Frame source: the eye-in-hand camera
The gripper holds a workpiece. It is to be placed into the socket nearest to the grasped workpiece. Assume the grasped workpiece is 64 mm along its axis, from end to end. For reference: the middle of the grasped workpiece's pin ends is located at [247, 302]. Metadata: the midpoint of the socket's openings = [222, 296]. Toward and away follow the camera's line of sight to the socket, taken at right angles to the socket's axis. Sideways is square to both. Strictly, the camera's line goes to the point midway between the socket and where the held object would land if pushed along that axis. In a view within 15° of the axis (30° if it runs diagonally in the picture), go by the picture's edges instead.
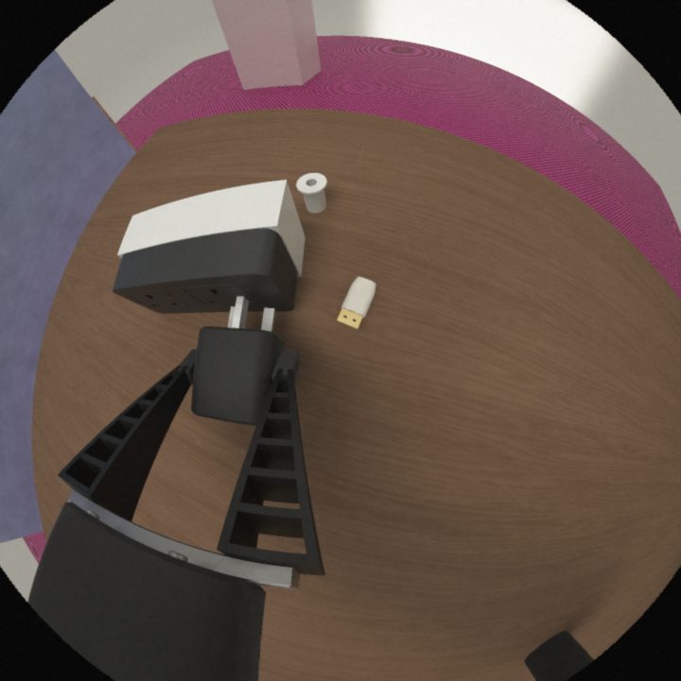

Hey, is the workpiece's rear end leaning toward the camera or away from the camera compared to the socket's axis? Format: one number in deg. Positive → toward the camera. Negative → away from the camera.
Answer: -1

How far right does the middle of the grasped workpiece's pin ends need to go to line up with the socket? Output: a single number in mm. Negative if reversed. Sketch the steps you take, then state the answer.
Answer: Tip at [247, 302], socket at [222, 296]
Gap along the axis ≈ 4.2 mm
Pushed straight in, it lands at [248, 295]
Its miss has a component of 26.3 px right
Scale that way ≈ 1.66 px/mm
Offset = 26.3 / 1.66 = 15.8 mm
So: -15.8

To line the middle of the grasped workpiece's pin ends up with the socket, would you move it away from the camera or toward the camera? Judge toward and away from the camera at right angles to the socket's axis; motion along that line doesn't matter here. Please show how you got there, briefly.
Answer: Tip at [247, 302], socket at [222, 296]
Gap along the axis ≈ 4.2 mm
Pushed straight in, it lands at [248, 295]
Its miss has a component of 4.8 px toward the camera
Scale that way ≈ 0.54 px/mm
Offset = 4.8 / 0.54 = 8.9 mm
So: away

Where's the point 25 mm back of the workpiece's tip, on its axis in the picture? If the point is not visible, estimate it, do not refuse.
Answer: [241, 346]

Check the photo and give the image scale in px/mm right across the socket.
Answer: 1.6

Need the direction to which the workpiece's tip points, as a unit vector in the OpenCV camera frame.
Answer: [0.07, -0.98, 0.18]
